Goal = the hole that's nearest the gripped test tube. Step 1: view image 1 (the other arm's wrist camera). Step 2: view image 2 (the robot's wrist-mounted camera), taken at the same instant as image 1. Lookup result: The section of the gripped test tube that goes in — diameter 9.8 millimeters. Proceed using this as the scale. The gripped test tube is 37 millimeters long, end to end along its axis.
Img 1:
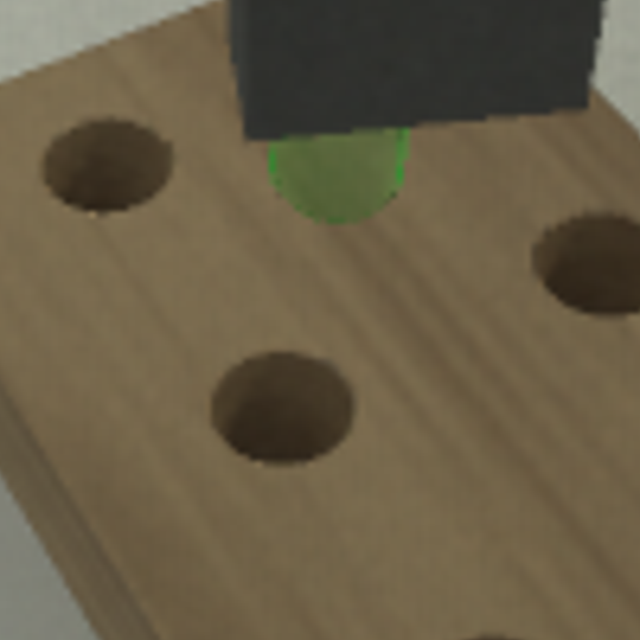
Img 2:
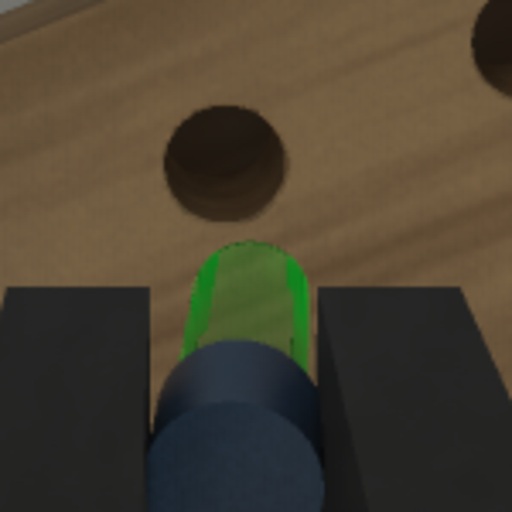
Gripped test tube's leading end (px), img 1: (335, 175)
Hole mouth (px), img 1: (281, 404)
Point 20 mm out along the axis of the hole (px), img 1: (284, 242)
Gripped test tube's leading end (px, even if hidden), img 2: (251, 293)
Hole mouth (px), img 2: (225, 165)
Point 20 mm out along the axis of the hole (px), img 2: (238, 227)
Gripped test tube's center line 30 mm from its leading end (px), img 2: (236, 442)
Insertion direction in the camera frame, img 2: [-0.03, -0.20, 0.98]
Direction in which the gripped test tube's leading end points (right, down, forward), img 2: [0.08, -0.20, 0.98]
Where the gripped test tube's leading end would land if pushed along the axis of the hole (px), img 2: (231, 203)
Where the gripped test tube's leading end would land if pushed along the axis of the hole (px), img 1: (327, 393)
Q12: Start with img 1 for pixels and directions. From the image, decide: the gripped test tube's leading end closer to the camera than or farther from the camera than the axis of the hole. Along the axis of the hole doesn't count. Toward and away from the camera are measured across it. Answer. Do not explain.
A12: Farther
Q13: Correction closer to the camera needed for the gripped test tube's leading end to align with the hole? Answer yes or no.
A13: Yes
